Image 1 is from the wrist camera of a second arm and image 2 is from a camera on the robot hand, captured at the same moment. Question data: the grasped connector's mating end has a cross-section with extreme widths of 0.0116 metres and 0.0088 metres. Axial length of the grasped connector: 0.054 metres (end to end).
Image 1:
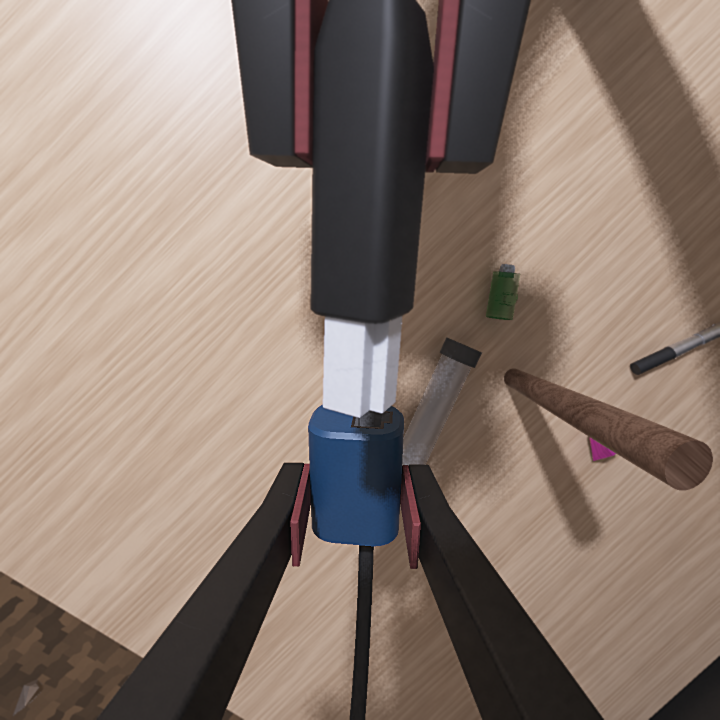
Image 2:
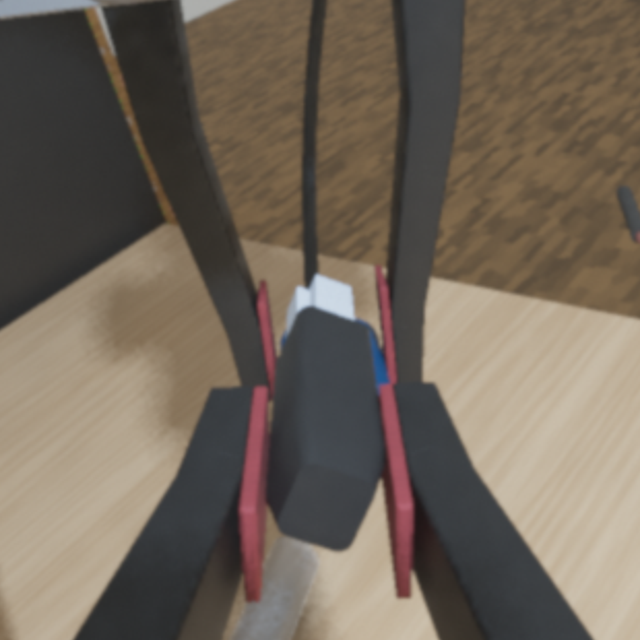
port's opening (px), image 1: (368, 416)
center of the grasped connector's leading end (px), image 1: (358, 400)
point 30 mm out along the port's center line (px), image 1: (370, 308)
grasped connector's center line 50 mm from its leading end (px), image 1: (377, 45)
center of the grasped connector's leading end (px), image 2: (321, 308)
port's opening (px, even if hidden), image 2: (323, 432)
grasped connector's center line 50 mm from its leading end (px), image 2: (325, 486)
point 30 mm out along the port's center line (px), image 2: (331, 523)
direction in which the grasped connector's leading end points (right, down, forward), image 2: [0.00, -0.27, 0.96]
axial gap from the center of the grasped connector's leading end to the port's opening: 23.2 mm
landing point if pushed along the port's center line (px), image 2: (316, 261)
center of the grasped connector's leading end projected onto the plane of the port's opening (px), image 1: (357, 515)
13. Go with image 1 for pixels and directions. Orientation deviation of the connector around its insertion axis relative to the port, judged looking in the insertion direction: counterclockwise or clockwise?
clockwise
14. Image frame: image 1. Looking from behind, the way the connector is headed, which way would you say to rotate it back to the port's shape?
Counterclockwise.
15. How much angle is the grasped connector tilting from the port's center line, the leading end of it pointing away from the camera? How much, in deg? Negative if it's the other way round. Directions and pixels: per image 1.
-1
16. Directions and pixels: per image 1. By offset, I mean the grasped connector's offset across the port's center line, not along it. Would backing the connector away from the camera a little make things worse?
No
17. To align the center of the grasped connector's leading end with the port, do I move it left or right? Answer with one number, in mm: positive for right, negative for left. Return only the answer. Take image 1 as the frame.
2.2
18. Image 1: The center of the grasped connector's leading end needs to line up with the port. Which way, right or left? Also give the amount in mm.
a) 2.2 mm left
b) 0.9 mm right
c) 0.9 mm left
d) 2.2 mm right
d
